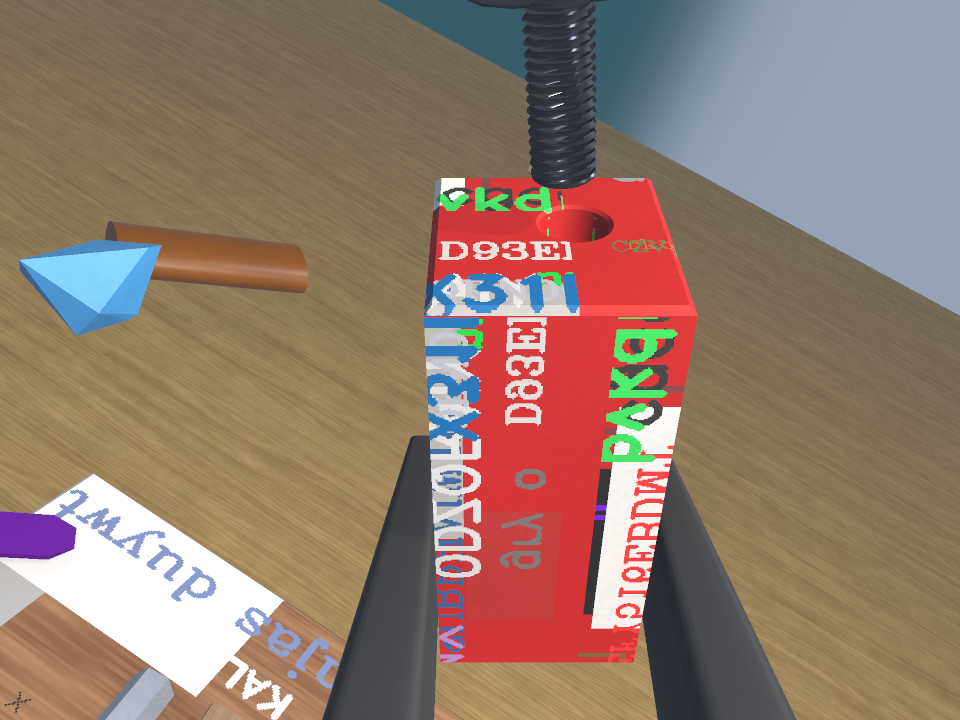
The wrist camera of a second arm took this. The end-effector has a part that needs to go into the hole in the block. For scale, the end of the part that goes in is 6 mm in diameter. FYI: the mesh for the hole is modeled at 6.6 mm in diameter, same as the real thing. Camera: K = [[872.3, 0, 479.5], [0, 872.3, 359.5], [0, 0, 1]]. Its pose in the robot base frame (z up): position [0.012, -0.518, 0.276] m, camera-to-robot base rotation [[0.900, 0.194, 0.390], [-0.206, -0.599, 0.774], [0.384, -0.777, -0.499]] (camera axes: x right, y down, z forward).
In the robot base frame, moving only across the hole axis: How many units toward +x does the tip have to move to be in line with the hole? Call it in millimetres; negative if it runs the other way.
1
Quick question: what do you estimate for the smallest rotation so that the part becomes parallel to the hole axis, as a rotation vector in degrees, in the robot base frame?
[1, 5, 1]
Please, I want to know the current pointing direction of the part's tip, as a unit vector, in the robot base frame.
[0.47, -0.02, -0.88]
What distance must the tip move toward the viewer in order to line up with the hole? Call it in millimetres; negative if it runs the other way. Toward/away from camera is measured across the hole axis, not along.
0
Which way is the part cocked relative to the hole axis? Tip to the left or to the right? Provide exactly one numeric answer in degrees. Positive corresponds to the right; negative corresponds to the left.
5
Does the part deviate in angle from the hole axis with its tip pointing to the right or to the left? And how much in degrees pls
5 deg right
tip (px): [563, 175]
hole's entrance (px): [574, 222]
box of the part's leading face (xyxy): [531, 161, 595, 190]
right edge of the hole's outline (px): [610, 224]
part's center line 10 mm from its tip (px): [560, 64]
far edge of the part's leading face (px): [564, 161]
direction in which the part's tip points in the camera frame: [0.09, 0.79, 0.61]
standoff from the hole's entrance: 5 mm
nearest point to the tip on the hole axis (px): [578, 174]
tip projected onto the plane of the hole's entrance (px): [560, 224]
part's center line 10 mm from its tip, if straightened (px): [570, 64]
